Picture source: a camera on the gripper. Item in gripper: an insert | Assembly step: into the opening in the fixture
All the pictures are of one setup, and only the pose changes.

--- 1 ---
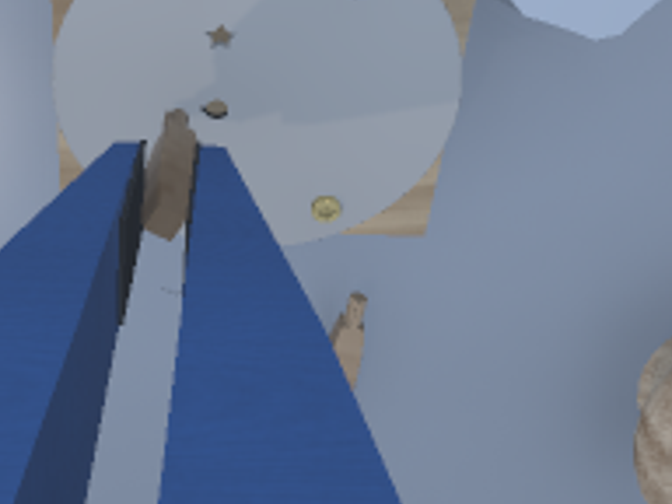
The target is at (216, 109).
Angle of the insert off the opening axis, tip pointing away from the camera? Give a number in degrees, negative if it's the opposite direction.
5.5
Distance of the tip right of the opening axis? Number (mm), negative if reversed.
-6.5
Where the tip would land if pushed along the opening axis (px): (179, 110)
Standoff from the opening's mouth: 2.2 mm

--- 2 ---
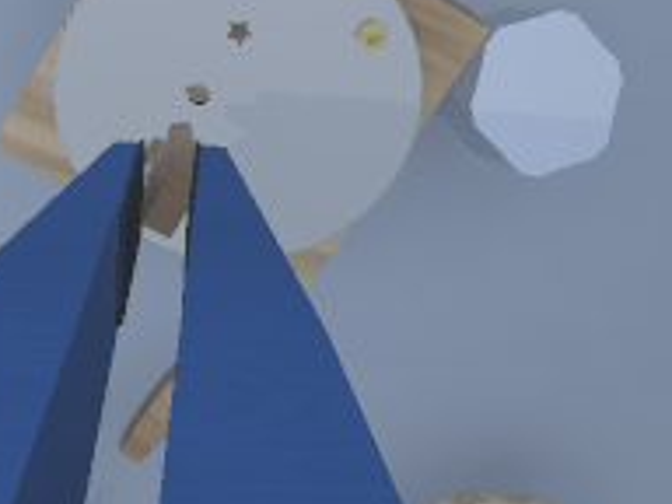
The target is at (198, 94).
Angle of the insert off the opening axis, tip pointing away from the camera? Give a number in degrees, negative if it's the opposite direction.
-0.8
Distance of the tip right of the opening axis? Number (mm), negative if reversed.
-2.0
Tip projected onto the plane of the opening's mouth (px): (188, 94)
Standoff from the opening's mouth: 16.4 mm
